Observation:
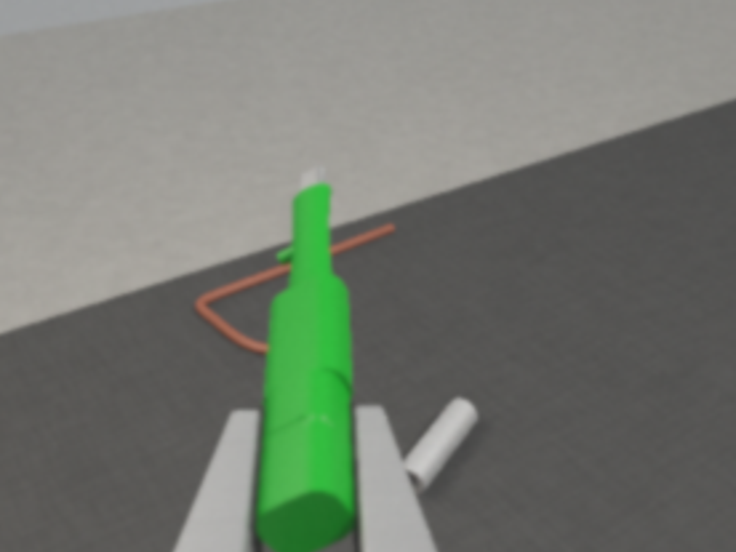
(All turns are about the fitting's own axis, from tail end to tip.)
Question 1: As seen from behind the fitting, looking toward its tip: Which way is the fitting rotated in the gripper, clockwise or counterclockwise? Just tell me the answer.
counterclockwise
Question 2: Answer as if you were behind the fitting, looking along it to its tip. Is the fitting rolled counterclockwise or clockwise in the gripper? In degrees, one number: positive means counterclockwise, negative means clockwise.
30
